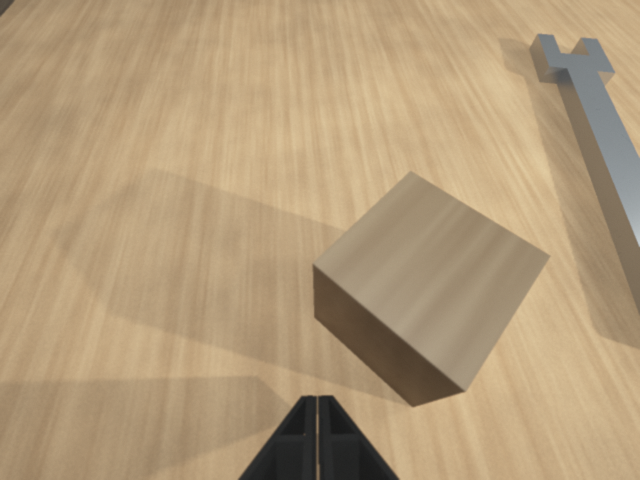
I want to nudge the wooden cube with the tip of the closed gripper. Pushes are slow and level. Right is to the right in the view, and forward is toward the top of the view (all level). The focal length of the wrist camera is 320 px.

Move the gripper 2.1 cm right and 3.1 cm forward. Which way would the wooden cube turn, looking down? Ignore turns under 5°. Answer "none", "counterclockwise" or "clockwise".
clockwise

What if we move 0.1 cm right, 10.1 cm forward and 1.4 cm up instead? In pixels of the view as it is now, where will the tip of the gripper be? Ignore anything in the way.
(321, 142)
